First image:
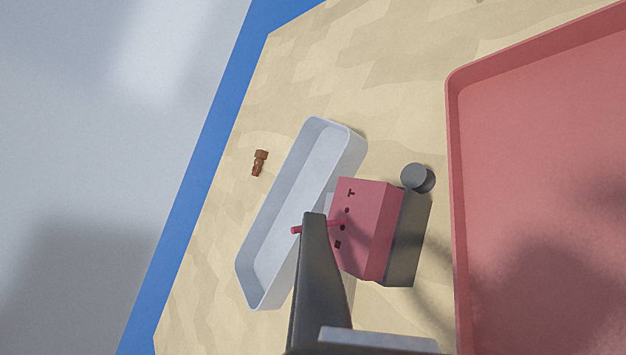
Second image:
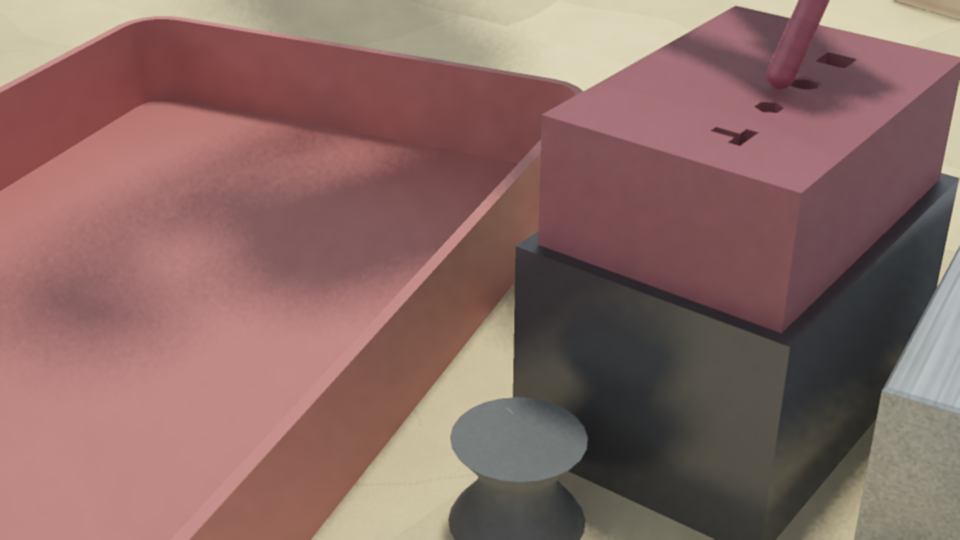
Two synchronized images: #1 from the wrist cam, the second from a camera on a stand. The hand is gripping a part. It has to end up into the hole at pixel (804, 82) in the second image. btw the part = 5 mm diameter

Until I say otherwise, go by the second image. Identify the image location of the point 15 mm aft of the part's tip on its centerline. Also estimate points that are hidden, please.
(811,6)
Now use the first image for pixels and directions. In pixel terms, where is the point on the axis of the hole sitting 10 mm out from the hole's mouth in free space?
(333,224)
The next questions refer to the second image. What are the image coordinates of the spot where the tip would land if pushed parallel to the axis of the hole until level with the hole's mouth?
(774,89)
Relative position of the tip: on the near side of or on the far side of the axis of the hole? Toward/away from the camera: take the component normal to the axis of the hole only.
near side
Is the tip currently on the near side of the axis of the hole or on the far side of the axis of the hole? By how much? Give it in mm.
near side, 4 mm
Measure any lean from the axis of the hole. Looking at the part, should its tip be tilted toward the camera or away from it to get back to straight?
away
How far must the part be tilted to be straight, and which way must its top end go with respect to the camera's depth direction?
16 degrees, top end toward the camera
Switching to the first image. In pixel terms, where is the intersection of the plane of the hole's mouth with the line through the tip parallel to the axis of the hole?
(346,220)
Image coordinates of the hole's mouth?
(342,227)
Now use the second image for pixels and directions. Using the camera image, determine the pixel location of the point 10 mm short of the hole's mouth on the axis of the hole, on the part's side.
(811,29)
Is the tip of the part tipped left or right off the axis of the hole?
left
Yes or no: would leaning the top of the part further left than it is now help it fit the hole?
yes
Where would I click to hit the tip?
(775,87)
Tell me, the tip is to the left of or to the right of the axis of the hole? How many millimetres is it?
left, 5 mm
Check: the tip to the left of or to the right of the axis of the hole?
left
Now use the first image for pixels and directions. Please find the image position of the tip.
(346,220)
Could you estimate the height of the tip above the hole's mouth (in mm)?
0 mm
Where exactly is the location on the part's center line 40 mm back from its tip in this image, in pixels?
(300,229)
